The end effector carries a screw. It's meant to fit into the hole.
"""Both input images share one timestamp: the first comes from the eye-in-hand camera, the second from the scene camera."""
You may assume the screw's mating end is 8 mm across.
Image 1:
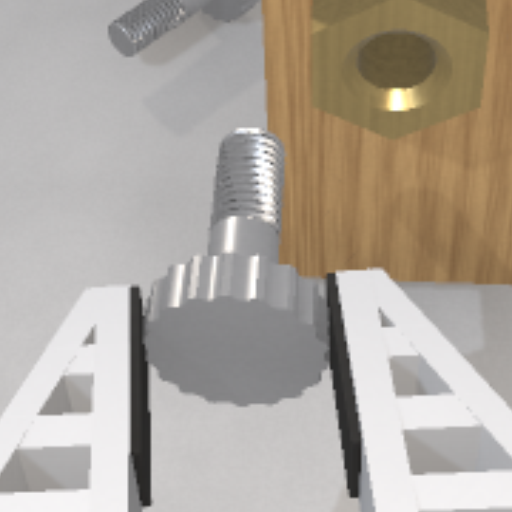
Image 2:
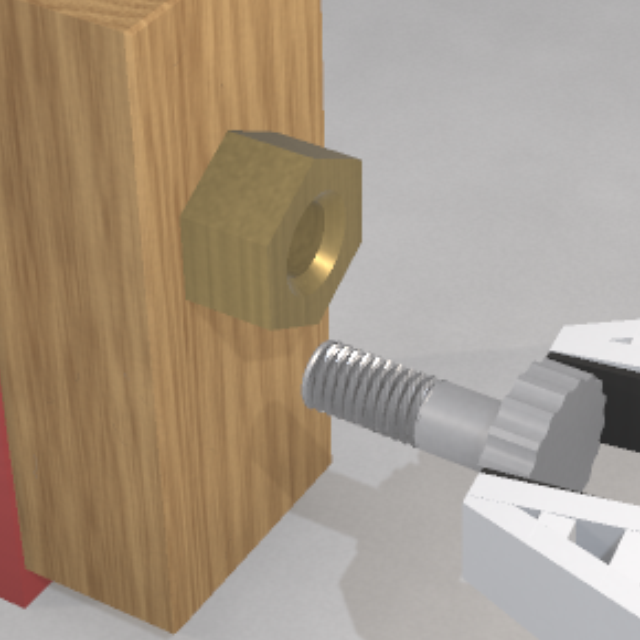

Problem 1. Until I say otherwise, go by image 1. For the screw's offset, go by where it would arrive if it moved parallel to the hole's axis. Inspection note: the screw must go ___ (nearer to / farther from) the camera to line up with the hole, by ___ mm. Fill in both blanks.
Nearer to, 3.4 mm

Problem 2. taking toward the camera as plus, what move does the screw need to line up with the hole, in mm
+3.4 mm

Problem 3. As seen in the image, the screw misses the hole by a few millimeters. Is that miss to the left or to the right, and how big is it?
To the left, 16.5 mm

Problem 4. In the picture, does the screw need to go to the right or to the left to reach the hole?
It needs to go to the right.
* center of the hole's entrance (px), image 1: x=396, y=71
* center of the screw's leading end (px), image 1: x=252, y=149
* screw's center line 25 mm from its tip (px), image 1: x=237, y=318
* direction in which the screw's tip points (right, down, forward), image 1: [0.17, -0.71, 0.68]
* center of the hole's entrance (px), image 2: x=316, y=243
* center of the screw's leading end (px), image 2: x=319, y=372
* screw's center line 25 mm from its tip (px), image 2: x=525, y=449
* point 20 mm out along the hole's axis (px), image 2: x=470, y=296
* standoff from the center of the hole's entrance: 10.5 mm
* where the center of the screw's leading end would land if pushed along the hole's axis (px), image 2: x=237, y=342
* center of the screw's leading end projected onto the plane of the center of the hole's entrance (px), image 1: x=257, y=89
